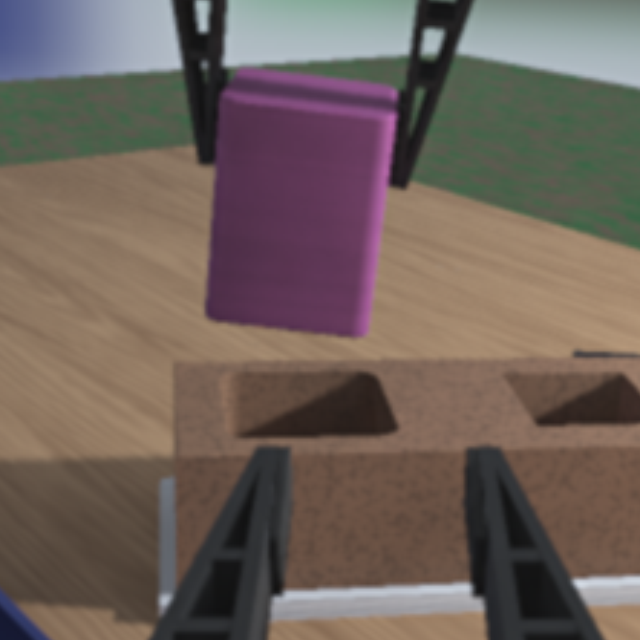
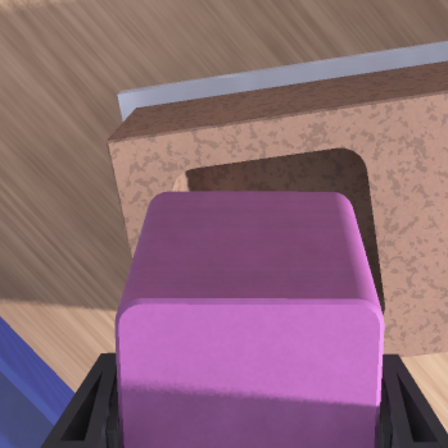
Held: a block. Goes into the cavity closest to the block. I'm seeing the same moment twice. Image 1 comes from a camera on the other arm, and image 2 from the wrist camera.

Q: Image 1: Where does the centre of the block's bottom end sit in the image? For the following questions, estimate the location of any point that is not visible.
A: (291, 302)
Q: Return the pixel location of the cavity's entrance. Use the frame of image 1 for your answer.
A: (306, 402)
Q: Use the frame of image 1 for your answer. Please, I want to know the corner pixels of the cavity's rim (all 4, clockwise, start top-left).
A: (219, 372), (375, 370), (402, 435), (226, 439)
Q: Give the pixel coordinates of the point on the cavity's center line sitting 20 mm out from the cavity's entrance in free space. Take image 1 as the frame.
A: (309, 323)
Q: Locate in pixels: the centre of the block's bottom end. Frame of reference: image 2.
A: (250, 285)
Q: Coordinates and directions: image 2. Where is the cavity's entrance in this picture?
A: (279, 251)
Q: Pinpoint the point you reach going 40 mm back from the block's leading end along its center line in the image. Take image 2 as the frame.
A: (249, 388)
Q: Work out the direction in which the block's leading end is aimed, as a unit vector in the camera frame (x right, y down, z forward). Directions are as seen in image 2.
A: [0.00, -0.37, 0.93]
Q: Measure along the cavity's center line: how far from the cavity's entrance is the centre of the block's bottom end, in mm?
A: 24 mm
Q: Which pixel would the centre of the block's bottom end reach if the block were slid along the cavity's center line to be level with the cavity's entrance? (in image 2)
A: (258, 243)
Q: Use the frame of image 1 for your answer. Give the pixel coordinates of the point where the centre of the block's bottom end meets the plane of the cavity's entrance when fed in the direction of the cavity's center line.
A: (288, 399)
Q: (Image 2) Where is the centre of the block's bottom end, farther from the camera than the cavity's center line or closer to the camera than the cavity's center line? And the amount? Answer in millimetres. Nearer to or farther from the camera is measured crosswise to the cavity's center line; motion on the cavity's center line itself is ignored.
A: Closer, 1 mm
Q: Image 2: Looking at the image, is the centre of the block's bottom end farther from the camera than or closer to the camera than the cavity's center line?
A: Closer
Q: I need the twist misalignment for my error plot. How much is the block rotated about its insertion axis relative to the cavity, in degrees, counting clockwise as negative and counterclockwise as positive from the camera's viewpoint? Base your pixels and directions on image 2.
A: -10°
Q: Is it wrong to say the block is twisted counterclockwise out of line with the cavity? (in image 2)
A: Yes
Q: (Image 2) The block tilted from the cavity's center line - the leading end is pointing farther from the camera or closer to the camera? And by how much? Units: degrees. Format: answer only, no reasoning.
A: Closer, 1 degree
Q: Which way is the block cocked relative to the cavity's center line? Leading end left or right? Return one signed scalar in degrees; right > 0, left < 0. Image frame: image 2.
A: -4
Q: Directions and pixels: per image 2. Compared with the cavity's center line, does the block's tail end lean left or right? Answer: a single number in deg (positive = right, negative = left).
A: 4
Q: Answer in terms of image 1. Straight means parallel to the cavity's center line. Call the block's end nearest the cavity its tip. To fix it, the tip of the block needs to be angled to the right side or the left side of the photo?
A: It needs to be angled to the right side.
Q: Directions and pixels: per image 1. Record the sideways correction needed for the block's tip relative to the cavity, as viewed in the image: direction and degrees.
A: Right, 4°
